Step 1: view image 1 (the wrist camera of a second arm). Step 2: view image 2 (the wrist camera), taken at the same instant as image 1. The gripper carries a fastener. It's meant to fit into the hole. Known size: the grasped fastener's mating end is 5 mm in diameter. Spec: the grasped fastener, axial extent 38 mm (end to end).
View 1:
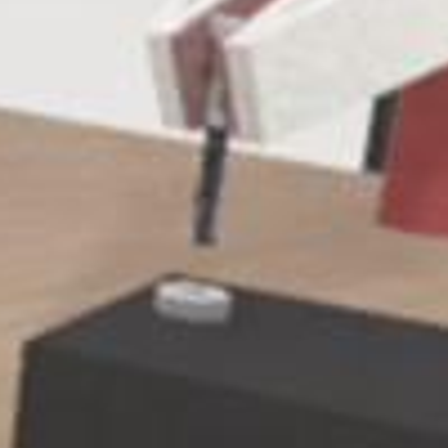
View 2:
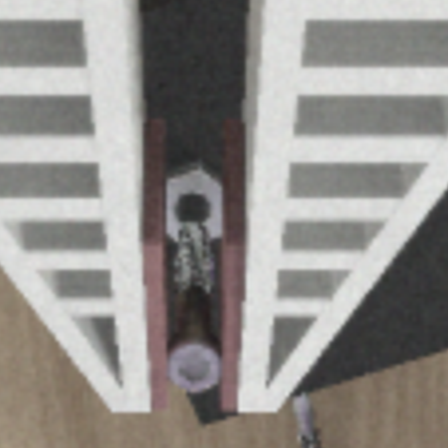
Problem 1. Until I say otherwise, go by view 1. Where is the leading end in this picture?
[201, 244]
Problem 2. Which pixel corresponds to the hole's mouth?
[194, 290]
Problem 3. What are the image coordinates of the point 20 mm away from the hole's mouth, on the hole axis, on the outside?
[209, 176]
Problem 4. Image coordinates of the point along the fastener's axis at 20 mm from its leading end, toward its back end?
[217, 127]
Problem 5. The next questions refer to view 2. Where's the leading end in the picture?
[194, 235]
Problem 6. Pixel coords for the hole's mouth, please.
[192, 210]
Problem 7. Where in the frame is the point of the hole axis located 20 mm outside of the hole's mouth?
[192, 271]
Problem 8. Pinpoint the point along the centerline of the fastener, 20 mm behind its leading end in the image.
[194, 299]
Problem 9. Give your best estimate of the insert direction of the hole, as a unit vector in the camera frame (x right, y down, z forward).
[0.00, -0.61, 0.80]
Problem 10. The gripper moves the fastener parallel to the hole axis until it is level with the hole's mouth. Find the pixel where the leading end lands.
[194, 212]
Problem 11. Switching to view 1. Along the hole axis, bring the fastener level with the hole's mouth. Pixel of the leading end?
[194, 291]
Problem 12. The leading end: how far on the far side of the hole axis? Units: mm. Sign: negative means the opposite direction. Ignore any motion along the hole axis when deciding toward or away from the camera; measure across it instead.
0
